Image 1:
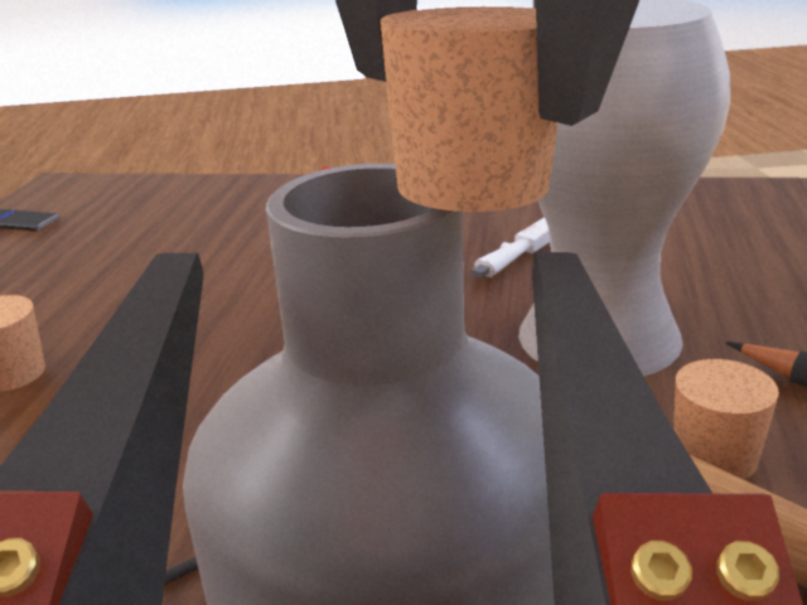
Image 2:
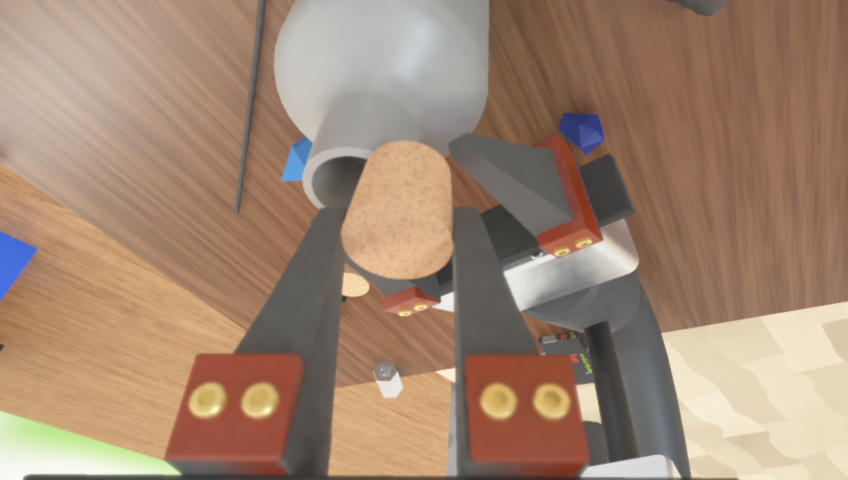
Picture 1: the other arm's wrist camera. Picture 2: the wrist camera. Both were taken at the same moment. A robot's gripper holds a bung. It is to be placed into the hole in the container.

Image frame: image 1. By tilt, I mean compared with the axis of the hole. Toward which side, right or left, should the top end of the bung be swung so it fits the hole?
left
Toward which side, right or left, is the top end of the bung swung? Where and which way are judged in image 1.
right
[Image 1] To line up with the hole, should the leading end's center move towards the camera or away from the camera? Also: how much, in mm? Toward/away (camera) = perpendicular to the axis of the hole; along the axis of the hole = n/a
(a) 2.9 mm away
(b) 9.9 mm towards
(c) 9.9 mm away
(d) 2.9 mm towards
a
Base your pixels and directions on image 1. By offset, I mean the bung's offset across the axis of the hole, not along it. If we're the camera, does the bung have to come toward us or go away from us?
away from us
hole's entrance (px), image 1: x=363, y=195
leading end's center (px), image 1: x=473, y=186
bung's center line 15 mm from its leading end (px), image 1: x=474, y=87
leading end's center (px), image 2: x=408, y=176
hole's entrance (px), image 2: x=356, y=190
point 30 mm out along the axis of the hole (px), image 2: x=335, y=275
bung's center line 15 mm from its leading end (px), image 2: x=401, y=215
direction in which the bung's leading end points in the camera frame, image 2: [0.09, -0.73, 0.68]
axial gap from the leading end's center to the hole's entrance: 1.7 mm
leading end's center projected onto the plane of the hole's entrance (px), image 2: x=408, y=171
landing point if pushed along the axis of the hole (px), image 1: x=473, y=196
